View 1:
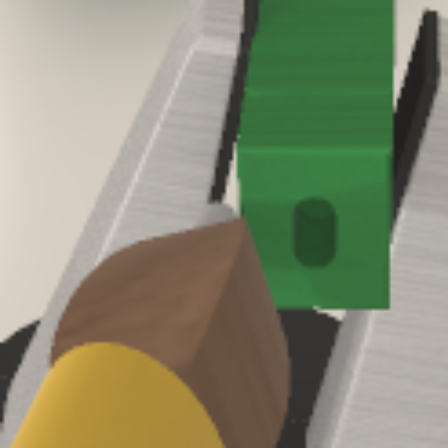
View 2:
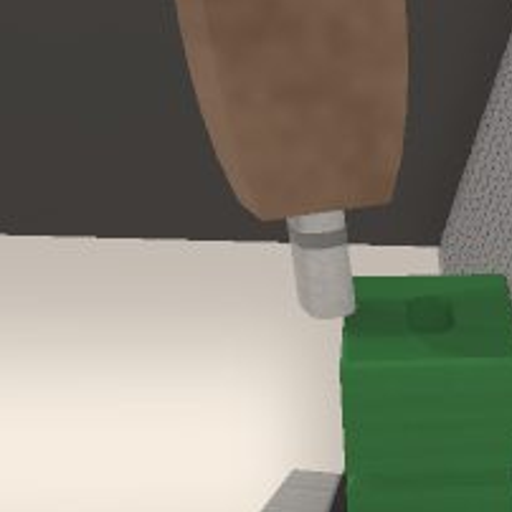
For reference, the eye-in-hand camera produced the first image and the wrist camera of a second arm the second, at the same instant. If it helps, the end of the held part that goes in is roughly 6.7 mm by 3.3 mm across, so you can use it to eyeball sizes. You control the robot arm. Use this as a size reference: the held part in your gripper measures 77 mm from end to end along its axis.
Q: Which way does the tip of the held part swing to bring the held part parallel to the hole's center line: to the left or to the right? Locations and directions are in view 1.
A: Left

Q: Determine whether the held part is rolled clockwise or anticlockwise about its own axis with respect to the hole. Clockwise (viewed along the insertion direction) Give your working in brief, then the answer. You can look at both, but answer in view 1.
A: Across its tip, its midline runs from (207, 242) to (244, 233)
Matched to the hole, that would run from (206, 236) to (245, 238)
So it's rolled about 17° anticlockwise
=> Anticlockwise

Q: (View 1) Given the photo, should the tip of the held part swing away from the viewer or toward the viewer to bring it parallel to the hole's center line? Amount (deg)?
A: Toward, 8 deg
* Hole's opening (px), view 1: (314, 233)
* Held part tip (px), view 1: (225, 237)
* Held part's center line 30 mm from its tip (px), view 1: (153, 421)
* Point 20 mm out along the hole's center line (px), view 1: (302, 383)
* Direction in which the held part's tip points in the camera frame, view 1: [0.16, -0.48, 0.86]
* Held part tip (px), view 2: (327, 308)
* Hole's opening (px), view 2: (429, 314)
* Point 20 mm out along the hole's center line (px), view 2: (423, 33)
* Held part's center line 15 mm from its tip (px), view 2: (298, 94)
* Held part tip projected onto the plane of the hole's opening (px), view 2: (327, 316)
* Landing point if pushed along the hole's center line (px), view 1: (226, 233)

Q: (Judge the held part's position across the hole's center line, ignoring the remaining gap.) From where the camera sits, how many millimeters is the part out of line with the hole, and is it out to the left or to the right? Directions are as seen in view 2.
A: 7.3 mm, to the left

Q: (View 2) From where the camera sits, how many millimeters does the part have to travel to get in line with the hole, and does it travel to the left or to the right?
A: 7.3 mm, to the right

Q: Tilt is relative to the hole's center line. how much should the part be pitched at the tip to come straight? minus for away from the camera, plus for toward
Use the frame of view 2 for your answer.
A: -9°

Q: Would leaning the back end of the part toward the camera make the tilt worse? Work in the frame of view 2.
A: No
